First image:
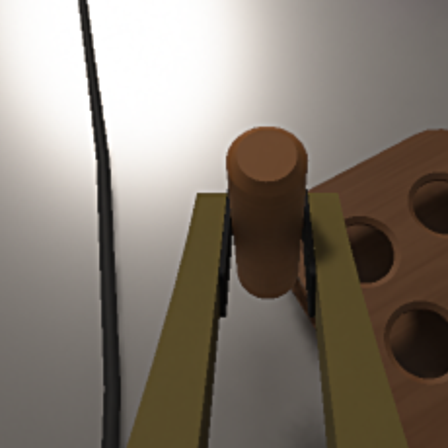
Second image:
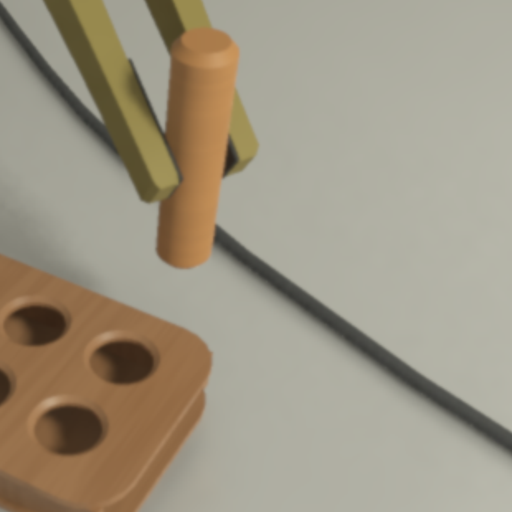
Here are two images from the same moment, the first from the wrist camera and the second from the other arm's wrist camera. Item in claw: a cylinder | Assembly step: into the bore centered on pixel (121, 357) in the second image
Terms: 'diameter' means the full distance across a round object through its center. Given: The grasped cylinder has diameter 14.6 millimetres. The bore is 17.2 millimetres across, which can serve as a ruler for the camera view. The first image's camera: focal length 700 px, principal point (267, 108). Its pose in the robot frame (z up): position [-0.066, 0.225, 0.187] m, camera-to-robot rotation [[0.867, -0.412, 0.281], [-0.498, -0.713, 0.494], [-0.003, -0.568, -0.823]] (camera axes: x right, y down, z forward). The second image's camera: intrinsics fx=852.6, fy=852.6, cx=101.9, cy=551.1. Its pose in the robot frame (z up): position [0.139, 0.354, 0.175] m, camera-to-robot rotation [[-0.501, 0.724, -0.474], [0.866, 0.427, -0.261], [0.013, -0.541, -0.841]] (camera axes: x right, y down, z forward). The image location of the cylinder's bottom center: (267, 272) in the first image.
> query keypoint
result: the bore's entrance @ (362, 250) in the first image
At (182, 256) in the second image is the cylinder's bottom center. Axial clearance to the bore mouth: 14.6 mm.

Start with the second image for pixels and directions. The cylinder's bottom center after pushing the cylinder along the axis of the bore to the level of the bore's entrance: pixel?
(177, 299)

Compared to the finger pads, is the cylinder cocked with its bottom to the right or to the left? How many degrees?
0°

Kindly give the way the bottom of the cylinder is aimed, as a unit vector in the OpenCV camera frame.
[-0.01, 0.54, 0.84]

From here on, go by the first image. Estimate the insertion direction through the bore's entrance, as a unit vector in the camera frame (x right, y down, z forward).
[0.00, 0.57, 0.82]

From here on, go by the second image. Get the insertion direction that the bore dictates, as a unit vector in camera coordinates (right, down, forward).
[-0.01, 0.54, 0.84]

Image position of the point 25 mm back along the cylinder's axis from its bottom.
(192, 169)

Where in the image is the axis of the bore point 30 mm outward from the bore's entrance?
(126, 263)

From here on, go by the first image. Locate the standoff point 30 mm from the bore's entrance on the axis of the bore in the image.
(376, 198)

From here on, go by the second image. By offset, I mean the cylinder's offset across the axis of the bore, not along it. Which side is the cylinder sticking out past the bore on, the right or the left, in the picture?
right

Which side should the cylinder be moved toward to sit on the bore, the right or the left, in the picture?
left

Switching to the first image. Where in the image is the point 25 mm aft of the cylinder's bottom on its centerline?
(267, 227)

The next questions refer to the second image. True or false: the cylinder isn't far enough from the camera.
False

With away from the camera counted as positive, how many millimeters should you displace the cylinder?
-24 mm

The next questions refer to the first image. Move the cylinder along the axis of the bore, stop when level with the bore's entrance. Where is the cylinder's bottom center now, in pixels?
(267, 293)

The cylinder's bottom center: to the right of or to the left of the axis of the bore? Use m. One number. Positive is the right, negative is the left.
-0.023

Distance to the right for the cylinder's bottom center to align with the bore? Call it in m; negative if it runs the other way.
0.023
